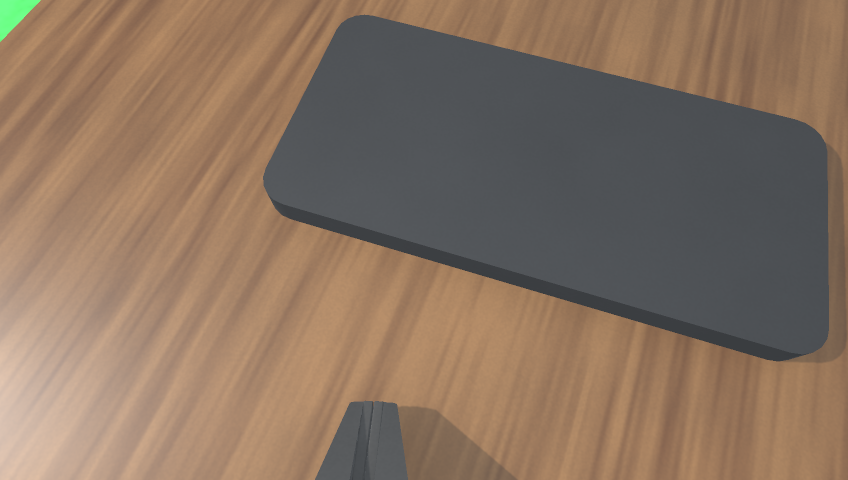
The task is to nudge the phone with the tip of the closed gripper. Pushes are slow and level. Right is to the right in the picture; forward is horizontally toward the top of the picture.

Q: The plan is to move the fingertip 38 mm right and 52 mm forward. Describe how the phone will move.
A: It slides along with almost no turn.

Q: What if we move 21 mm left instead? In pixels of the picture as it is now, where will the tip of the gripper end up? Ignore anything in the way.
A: [284, 410]
